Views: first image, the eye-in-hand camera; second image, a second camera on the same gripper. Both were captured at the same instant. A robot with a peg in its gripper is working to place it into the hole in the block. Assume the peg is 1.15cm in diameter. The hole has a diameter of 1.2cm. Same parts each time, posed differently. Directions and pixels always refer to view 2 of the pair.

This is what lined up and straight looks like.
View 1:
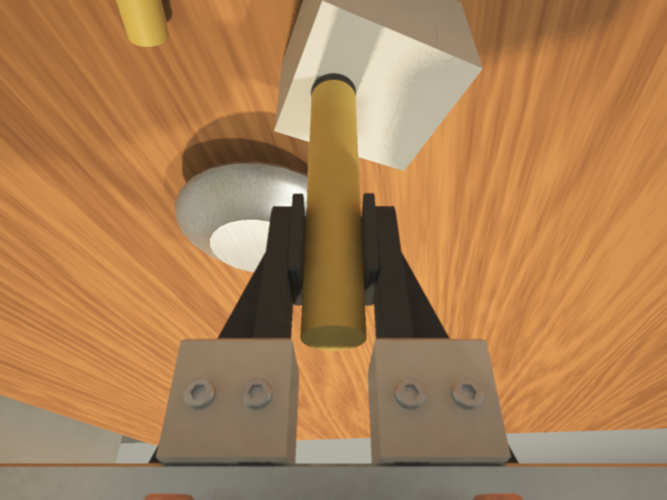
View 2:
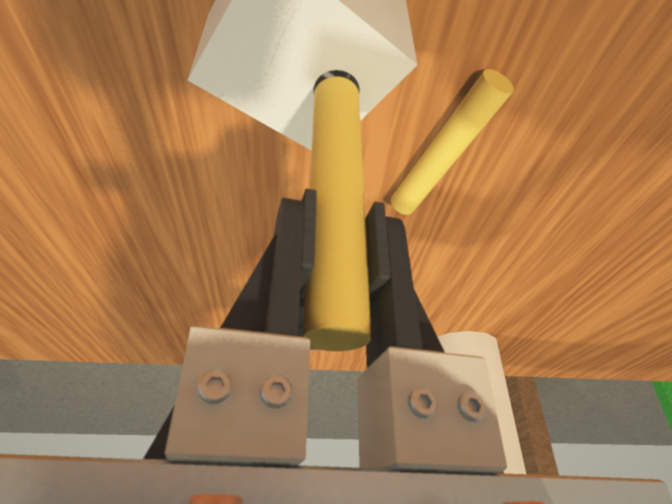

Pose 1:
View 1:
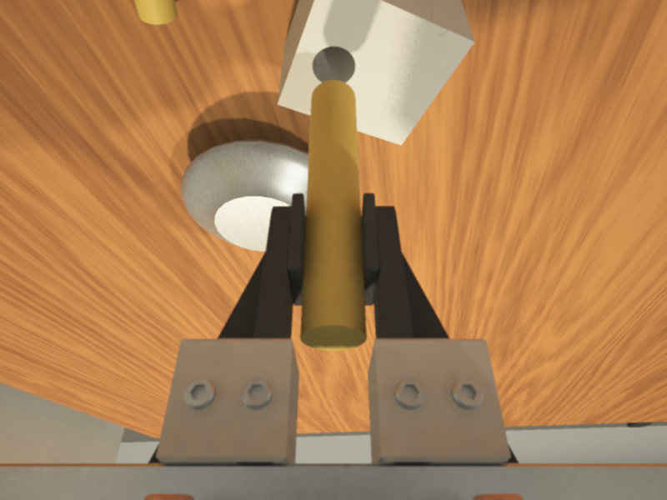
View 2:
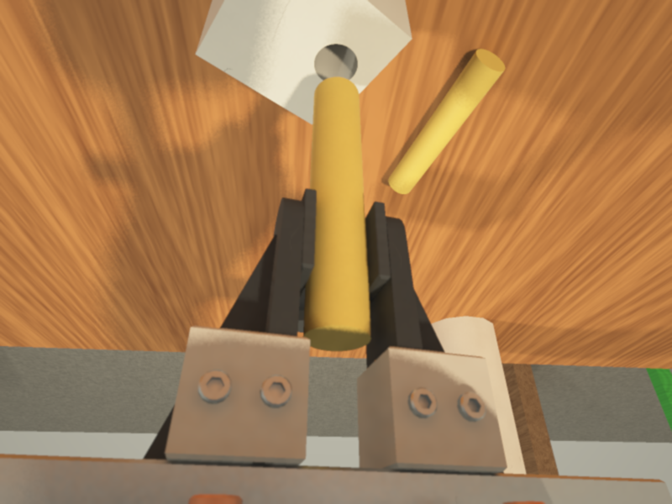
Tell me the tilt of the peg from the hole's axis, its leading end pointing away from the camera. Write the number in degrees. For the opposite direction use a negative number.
0

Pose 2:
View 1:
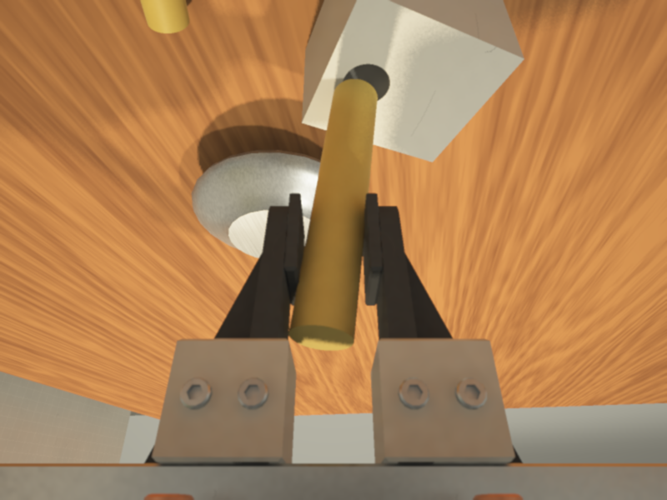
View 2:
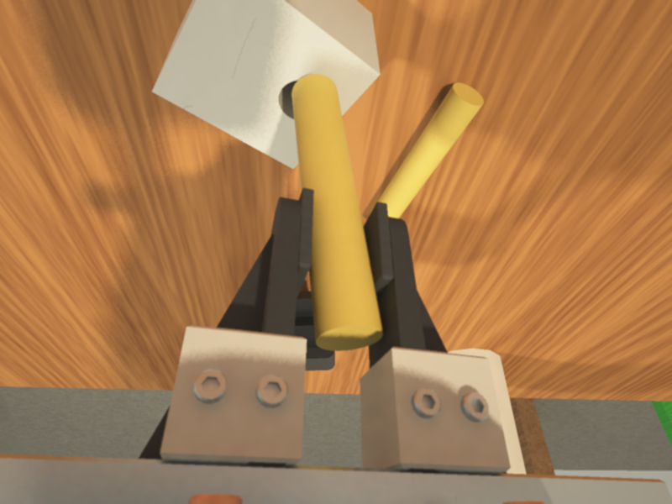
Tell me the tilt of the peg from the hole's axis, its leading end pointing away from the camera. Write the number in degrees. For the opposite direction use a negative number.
-4

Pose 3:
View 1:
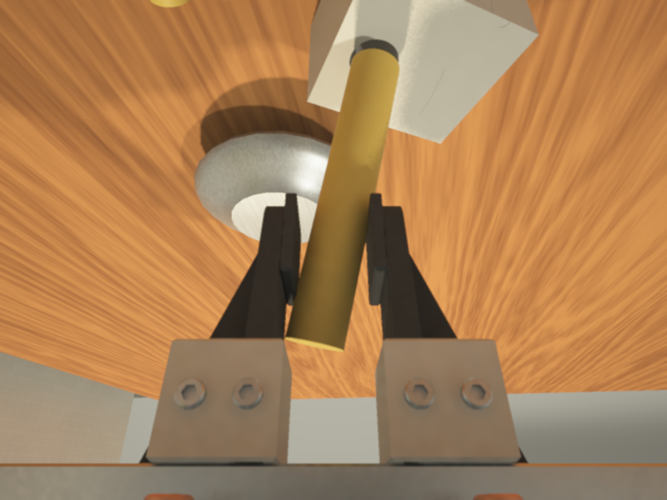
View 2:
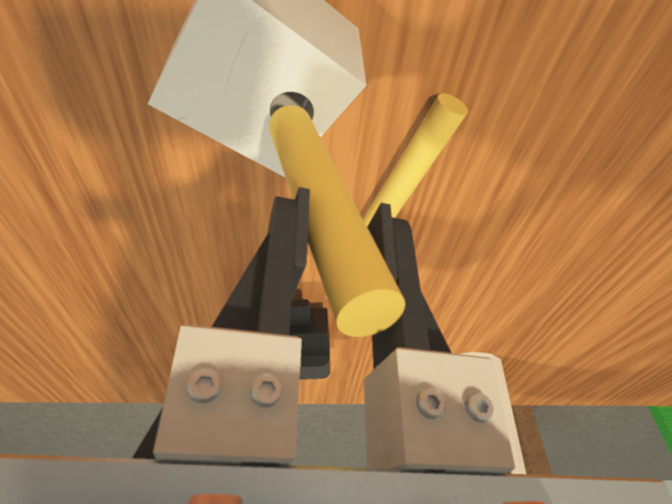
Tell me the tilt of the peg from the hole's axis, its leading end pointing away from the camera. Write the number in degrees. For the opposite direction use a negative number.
9

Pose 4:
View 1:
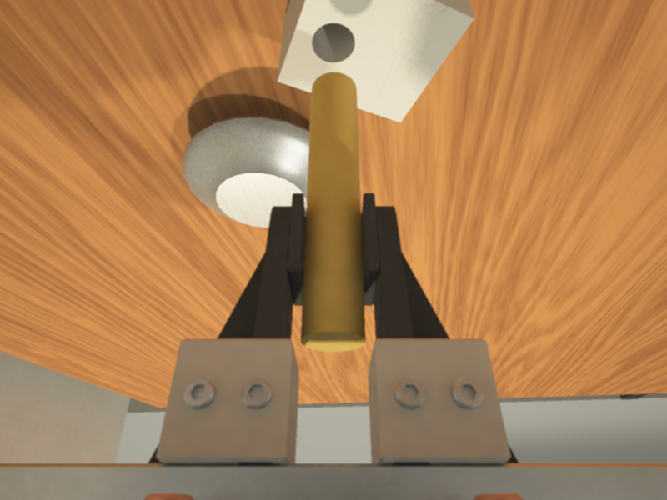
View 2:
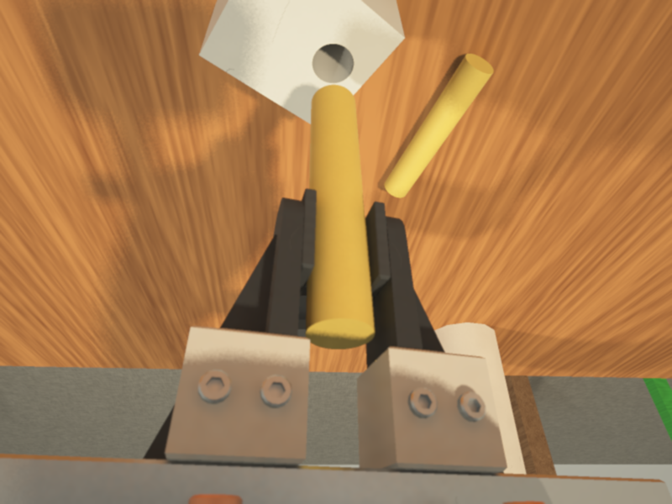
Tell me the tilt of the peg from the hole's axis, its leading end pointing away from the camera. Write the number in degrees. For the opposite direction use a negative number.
0
